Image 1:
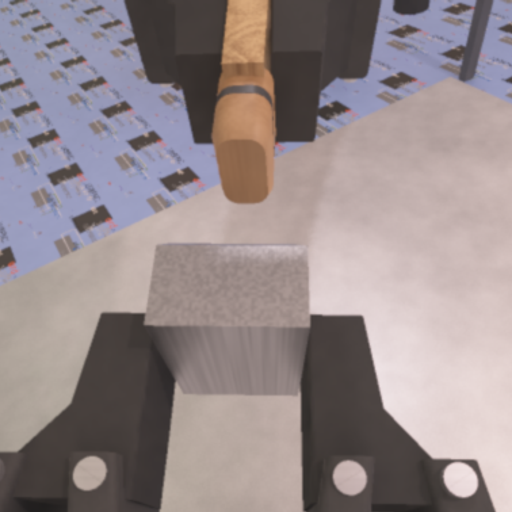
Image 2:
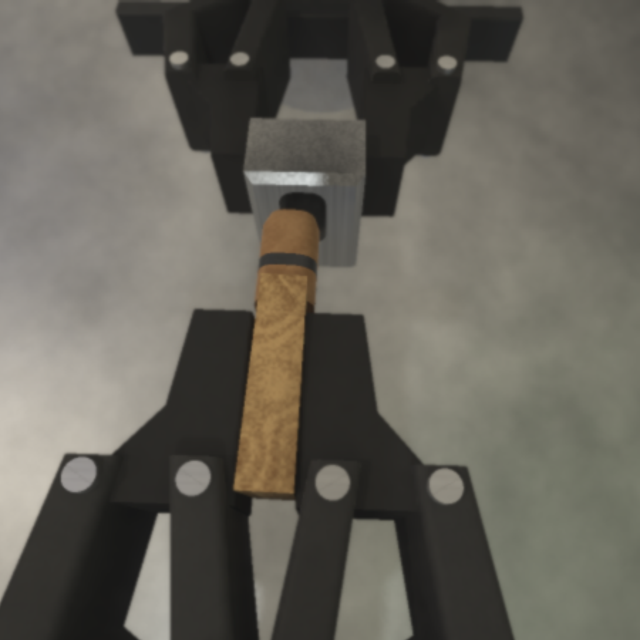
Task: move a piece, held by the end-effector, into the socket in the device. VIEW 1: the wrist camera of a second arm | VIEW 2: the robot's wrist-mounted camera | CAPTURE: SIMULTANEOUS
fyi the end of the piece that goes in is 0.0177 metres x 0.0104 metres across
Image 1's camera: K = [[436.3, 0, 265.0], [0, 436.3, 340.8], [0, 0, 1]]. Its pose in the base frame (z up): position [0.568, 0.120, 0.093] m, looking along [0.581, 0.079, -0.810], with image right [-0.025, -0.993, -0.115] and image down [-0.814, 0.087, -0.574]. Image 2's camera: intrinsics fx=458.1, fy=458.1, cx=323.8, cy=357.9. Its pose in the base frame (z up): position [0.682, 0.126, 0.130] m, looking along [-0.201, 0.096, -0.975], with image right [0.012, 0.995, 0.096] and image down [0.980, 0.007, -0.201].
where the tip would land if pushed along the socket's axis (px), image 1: (240, 236)
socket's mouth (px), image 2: (303, 219)
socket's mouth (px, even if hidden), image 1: (240, 278)
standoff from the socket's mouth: 14.2 mm
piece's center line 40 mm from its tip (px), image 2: (275, 436)
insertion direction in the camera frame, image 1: [-0.02, 0.91, -0.42]
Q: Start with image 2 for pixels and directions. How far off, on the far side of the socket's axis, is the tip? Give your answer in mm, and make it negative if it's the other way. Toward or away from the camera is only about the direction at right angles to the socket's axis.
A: -13.0
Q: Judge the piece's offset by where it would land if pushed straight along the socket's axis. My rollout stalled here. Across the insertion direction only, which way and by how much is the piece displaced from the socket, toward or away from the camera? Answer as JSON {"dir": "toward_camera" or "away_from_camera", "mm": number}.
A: {"dir": "toward_camera", "mm": 13.0}
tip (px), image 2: (293, 233)
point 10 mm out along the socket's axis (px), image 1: (242, 238)
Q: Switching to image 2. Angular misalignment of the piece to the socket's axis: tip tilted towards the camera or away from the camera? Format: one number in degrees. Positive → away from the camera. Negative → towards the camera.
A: -2
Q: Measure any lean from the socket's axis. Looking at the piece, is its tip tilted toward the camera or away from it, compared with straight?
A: toward
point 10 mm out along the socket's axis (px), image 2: (301, 255)
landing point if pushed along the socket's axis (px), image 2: (297, 177)
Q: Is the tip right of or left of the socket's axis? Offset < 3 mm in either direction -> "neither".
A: neither
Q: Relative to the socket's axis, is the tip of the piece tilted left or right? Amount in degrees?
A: right, 1°
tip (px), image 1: (243, 174)
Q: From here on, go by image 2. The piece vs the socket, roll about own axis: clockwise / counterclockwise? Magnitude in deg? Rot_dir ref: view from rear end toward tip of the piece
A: clockwise, 3°
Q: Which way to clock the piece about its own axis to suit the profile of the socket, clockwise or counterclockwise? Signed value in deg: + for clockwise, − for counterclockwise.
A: -3
